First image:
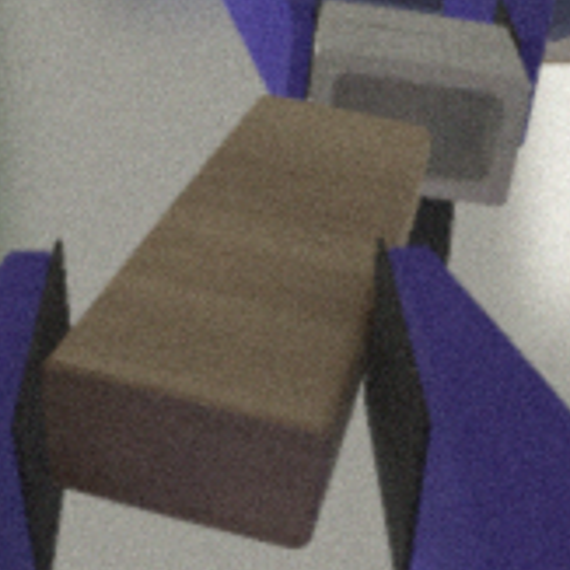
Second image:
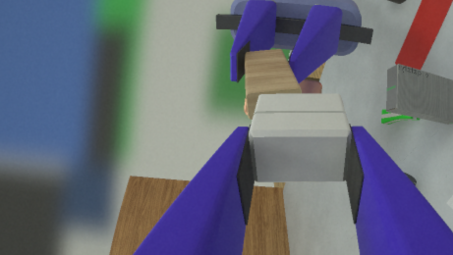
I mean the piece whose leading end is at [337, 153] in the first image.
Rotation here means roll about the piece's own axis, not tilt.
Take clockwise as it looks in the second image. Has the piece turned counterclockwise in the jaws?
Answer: Yes
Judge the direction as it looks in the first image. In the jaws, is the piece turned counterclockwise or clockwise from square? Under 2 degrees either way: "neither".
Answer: Clockwise
